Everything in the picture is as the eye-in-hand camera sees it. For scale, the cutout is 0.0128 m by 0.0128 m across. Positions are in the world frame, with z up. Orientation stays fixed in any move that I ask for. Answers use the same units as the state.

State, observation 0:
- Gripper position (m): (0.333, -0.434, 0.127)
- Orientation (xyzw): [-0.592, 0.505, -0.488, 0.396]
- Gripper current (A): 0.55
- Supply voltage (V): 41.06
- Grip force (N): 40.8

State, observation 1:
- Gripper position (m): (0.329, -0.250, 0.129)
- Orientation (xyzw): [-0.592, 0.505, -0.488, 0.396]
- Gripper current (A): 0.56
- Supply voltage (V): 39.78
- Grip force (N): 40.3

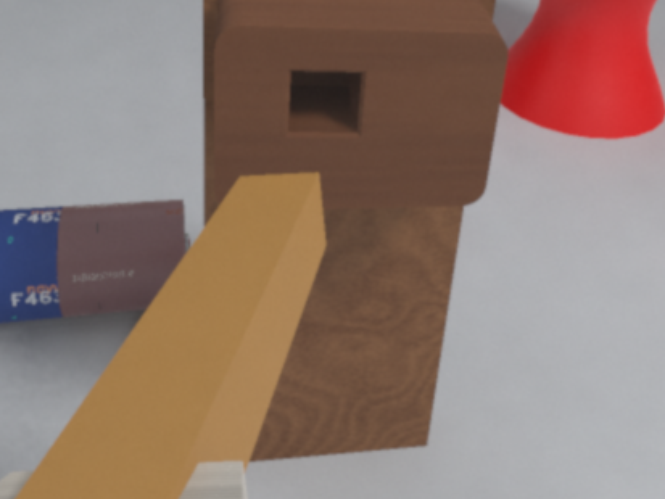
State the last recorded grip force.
40.3 N
